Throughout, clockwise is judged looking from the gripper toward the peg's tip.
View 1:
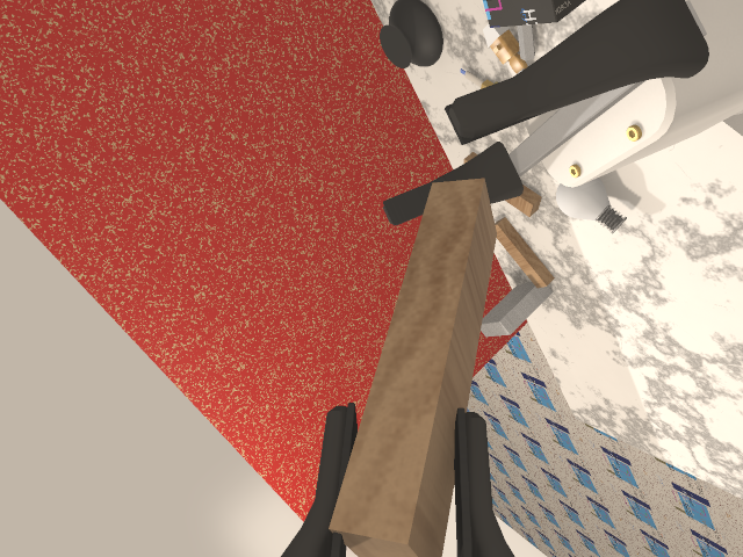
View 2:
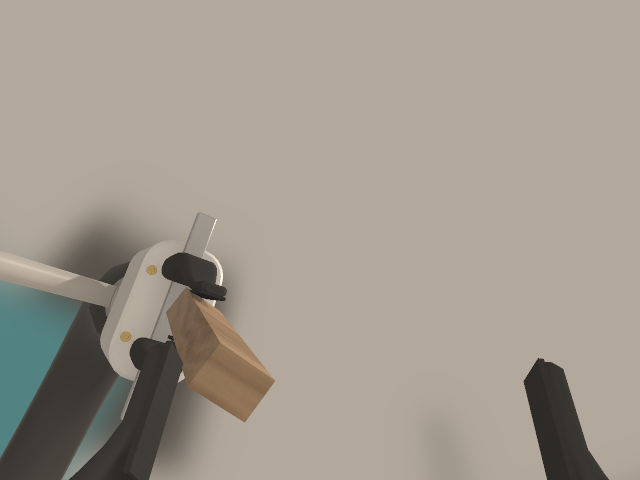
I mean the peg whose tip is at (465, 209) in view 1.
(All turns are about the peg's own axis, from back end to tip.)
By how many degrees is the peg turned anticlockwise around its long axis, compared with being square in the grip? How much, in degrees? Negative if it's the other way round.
17
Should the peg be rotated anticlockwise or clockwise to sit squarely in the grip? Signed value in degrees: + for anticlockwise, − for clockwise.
-17
